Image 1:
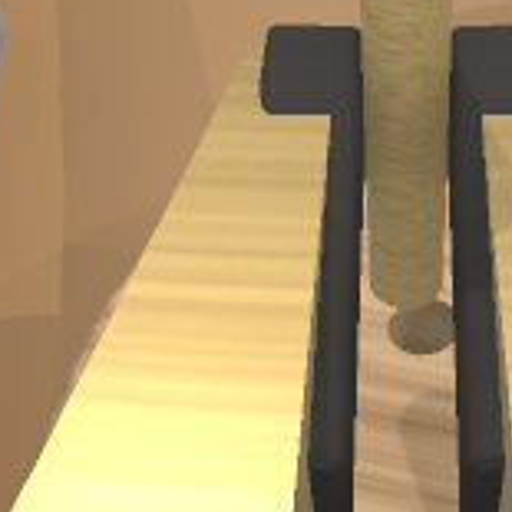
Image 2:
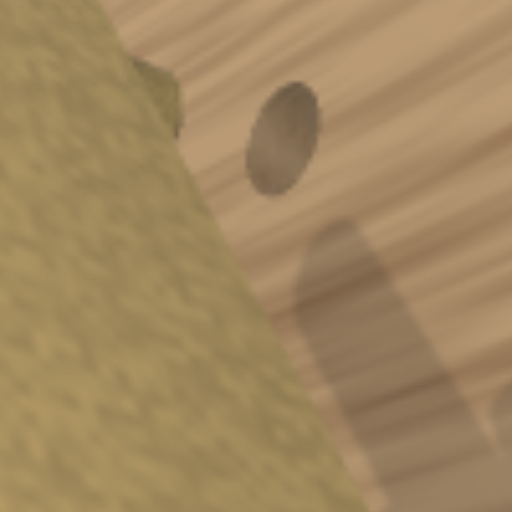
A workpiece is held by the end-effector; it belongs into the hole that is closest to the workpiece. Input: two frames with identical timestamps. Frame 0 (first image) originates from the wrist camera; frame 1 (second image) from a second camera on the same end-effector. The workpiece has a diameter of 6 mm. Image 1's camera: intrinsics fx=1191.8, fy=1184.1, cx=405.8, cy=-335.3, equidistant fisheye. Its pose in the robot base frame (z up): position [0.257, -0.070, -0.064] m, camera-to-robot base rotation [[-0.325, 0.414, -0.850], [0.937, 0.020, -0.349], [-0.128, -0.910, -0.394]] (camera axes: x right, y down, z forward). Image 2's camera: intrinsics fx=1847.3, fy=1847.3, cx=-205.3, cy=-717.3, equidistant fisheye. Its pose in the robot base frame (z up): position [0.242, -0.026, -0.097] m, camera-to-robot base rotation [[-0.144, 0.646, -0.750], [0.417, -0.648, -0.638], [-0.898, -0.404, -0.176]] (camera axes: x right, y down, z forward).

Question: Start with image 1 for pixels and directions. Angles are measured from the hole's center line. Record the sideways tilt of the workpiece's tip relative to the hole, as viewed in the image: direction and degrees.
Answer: Left, 7°

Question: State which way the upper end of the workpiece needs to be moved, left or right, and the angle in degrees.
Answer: Left, 7 degrees

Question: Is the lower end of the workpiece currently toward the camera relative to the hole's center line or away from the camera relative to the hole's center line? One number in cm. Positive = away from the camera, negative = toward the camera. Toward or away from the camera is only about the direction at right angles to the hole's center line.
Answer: -0.1

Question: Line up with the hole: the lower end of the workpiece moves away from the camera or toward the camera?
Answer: away
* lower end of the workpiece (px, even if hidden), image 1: [406, 285]
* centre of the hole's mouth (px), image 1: [424, 326]
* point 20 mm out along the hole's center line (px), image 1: [392, 182]
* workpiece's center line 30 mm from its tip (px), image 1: [406, 15]
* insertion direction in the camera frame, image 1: [0.13, 0.91, 0.39]
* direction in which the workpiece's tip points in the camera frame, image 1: [0.00, 0.92, 0.40]
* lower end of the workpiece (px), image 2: [152, 128]
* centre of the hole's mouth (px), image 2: [282, 139]
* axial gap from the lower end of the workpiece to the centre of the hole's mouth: 0.8 cm
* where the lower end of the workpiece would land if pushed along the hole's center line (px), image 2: [281, 162]
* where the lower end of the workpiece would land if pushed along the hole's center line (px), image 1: [418, 337]
